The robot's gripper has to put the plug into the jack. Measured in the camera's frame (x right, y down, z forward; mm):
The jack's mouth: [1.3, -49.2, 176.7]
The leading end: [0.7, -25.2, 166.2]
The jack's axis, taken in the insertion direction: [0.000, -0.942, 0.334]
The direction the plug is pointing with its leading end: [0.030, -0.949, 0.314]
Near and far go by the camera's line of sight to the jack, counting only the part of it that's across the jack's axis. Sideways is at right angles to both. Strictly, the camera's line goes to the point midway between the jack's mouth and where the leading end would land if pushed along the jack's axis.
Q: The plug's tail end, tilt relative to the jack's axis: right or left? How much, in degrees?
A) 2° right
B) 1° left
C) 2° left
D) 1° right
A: C

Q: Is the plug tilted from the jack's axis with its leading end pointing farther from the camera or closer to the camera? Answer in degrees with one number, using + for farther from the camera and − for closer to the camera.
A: -1

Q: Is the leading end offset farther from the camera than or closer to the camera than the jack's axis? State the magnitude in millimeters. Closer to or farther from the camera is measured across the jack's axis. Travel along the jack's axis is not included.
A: Closer, 1.9 mm

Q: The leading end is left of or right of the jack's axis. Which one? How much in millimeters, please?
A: Left, 0.5 mm
